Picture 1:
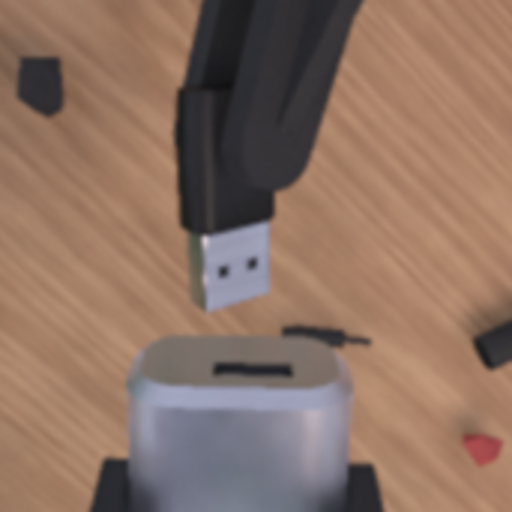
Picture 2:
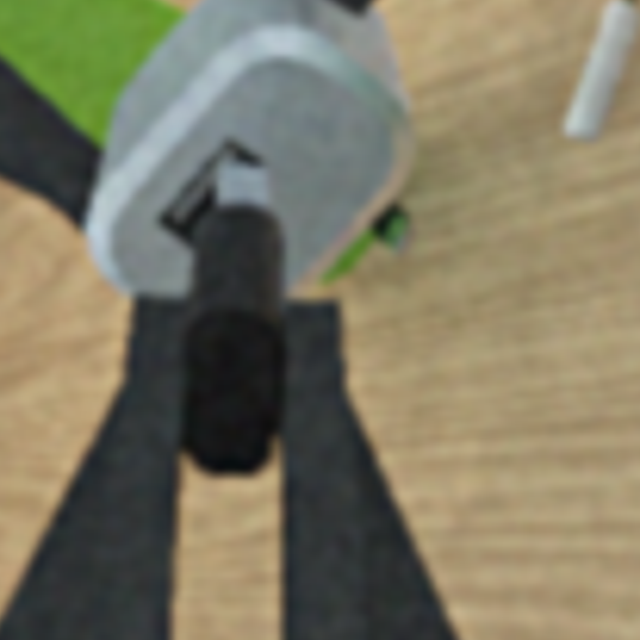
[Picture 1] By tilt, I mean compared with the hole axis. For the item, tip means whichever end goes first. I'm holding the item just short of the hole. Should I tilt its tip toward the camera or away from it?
Toward the camera.

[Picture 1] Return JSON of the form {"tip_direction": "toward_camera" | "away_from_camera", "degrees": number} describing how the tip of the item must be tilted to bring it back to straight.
{"tip_direction": "toward_camera", "degrees": 3}

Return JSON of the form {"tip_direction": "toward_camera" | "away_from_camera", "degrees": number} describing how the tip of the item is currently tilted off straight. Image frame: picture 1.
{"tip_direction": "away_from_camera", "degrees": 3}

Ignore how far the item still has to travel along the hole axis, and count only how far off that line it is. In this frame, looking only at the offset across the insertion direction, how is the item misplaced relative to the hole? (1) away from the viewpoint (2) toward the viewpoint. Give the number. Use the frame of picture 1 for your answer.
1

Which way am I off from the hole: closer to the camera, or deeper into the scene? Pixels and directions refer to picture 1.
Deeper into the scene.

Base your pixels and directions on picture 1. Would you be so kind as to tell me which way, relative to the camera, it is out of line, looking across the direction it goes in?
Away from the camera

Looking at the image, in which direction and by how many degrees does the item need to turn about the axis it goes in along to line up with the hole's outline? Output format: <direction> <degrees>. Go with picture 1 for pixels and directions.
clockwise 38

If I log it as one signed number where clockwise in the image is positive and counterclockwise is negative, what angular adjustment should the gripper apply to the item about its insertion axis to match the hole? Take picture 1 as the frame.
38°

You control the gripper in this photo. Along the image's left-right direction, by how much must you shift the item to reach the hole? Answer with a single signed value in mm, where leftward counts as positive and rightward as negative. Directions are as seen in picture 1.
-3.7 mm

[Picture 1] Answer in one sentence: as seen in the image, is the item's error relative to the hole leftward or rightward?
Its error is leftward.

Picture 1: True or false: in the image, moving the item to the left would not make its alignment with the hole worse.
False

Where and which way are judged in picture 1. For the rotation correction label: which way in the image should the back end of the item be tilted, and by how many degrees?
Right, 2°

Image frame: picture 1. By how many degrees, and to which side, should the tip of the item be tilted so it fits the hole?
2° to the left

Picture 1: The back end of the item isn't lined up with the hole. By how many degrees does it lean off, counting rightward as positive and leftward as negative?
-2°
